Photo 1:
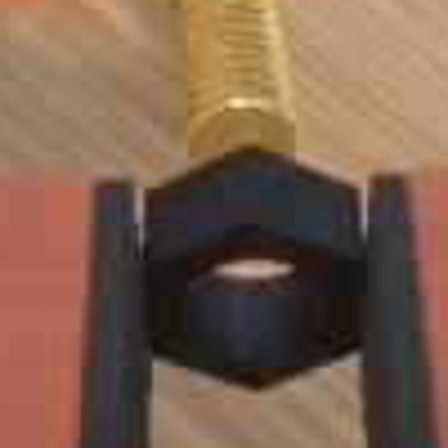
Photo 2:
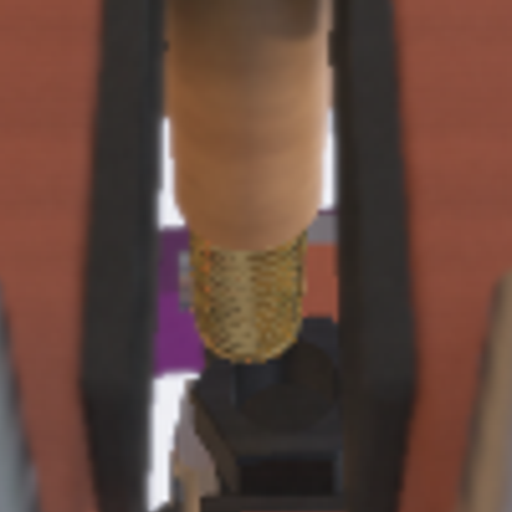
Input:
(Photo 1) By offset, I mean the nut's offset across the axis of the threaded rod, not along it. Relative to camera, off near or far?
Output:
Near
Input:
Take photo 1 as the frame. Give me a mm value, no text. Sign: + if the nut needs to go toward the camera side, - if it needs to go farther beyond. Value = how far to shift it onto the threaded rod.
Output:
-2.1
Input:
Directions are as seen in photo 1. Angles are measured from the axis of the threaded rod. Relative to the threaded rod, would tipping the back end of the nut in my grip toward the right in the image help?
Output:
Yes
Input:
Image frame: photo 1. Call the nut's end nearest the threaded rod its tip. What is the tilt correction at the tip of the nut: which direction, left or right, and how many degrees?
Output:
Left, 5°
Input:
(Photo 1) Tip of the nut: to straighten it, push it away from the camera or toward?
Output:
Toward
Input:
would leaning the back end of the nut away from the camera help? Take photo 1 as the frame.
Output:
yes
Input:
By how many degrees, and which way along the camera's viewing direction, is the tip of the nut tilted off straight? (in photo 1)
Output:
3° away from the camera
